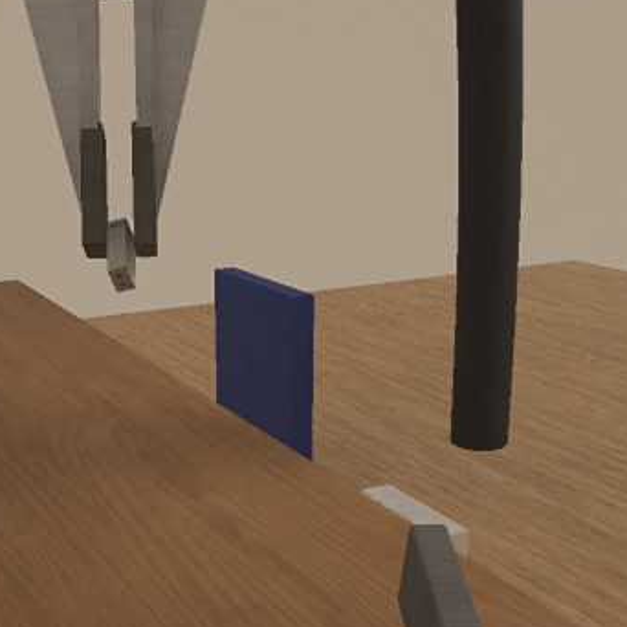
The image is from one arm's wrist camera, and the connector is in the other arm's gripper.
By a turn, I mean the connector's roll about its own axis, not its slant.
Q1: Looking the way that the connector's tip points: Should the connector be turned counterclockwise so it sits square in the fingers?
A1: yes
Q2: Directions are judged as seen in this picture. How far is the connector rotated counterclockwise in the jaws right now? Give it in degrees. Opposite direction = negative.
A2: 15.3
